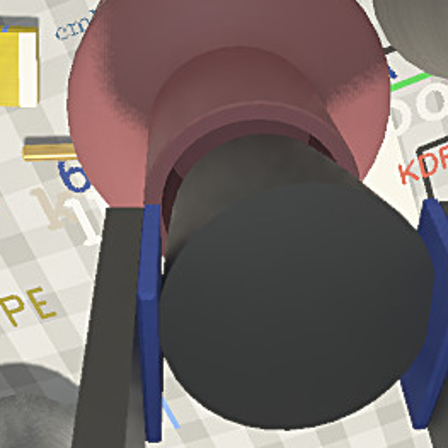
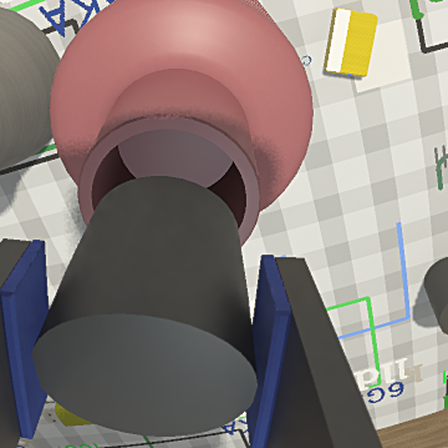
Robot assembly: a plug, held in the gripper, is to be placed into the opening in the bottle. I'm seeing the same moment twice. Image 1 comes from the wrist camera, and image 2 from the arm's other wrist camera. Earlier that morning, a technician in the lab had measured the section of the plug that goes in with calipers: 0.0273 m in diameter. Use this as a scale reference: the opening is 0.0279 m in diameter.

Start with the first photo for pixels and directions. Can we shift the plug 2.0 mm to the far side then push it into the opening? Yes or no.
No. Tilt the plug's tail end 3.3° left and 8.1° to the far side, pivoting on its leading end. Then make that move, and slide it straight in.
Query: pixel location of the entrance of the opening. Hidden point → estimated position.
(254, 205)
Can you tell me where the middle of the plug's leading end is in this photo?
(261, 219)
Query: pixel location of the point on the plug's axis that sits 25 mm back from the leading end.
(294, 299)
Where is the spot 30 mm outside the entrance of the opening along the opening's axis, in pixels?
(282, 326)
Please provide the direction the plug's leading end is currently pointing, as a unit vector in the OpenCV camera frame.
[-0.04, -0.14, 0.99]
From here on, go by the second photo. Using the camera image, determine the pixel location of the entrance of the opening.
(168, 202)
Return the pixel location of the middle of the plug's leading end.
(164, 236)
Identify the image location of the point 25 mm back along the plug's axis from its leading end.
(146, 360)
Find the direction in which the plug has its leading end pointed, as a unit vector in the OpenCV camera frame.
[0.06, -0.52, 0.85]
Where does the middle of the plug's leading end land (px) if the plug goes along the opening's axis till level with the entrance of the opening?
(167, 212)
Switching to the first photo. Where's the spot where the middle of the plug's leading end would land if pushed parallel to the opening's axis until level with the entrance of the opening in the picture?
(254, 193)
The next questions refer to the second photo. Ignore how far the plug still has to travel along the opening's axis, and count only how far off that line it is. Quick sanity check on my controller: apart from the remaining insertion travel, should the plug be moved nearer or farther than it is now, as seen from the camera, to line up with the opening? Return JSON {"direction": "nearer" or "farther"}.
{"direction": "nearer"}
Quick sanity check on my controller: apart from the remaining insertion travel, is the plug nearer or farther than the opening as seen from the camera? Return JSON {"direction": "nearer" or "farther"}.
{"direction": "farther"}
